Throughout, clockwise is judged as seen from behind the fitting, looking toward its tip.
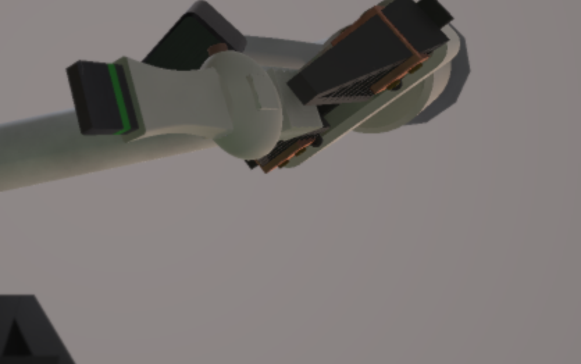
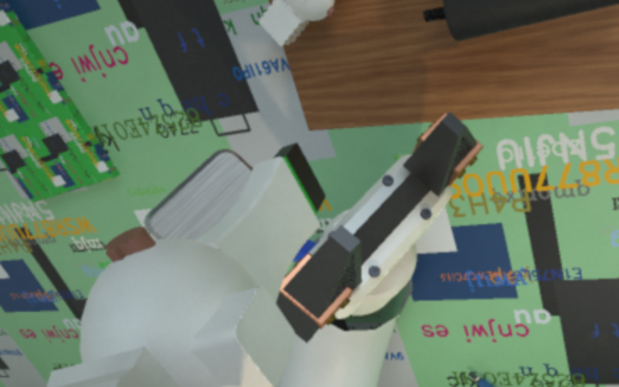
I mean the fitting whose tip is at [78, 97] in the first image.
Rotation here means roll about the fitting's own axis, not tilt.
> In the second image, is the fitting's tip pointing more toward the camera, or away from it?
away
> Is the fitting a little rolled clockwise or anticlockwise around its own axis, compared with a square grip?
anticlockwise
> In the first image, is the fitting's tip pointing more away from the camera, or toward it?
toward
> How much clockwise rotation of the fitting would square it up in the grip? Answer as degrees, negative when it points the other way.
17
